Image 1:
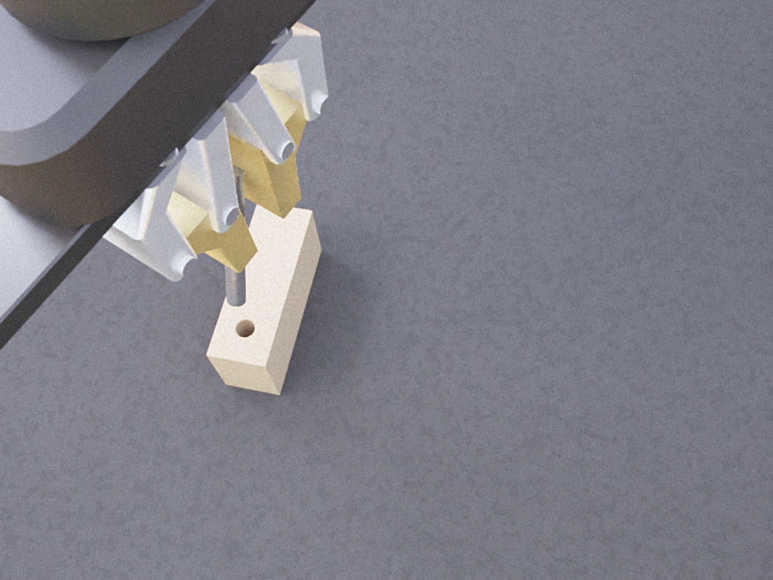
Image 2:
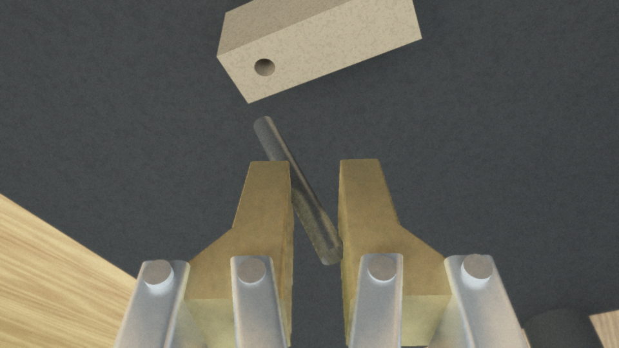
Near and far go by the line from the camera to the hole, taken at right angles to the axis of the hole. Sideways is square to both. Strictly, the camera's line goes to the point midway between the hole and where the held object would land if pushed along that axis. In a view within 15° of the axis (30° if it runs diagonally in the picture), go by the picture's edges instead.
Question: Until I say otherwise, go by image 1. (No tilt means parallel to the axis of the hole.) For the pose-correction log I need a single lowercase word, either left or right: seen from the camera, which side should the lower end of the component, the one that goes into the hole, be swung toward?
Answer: right
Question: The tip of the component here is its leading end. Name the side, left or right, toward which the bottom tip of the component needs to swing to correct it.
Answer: right
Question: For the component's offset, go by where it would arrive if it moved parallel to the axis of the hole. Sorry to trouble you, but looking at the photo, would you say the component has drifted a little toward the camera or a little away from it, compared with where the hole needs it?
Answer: toward
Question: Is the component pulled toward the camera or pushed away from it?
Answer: pulled
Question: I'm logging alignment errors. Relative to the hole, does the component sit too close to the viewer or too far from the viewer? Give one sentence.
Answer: It sits too close to the viewer.
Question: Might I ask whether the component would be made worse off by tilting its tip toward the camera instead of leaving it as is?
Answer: Yes
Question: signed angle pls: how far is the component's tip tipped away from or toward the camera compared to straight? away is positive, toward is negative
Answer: -13°
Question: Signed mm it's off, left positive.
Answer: -1.5 mm
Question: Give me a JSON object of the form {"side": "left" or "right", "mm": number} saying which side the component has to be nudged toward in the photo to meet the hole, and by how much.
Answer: {"side": "left", "mm": 1.5}
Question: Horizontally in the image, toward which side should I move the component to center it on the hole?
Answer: The left.
